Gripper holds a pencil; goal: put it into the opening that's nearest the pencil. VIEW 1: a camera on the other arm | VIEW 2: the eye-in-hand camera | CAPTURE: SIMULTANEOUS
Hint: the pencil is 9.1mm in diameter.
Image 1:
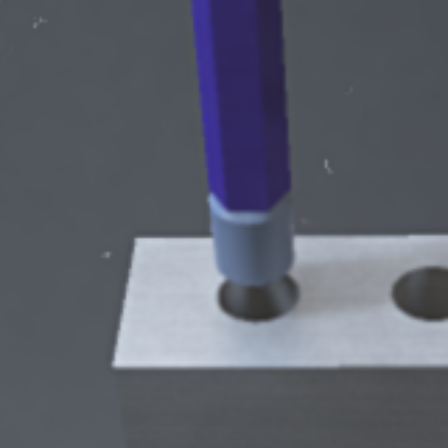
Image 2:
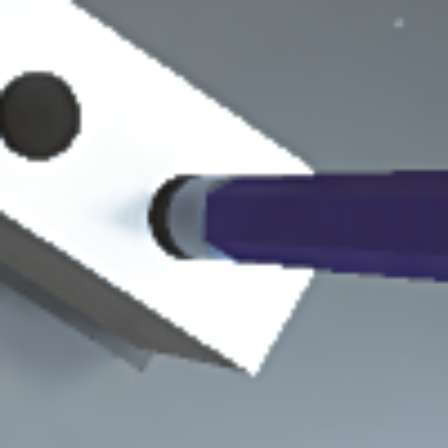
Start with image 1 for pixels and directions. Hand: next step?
It's lined up and straight, so guide it straight in.
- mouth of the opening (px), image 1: (258, 294)
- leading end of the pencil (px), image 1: (255, 265)
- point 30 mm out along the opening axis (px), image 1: (241, 76)
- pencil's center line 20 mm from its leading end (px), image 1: (244, 120)
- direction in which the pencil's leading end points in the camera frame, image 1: [0.04, 0.77, 0.64]
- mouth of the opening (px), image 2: (190, 217)
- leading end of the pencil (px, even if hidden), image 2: (205, 217)
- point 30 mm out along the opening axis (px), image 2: (296, 221)
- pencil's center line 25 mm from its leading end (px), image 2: (293, 220)
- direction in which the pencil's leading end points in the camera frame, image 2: [-0.35, -0.01, 0.94]
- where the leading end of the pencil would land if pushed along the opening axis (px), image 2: (191, 217)
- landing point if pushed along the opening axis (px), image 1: (257, 294)
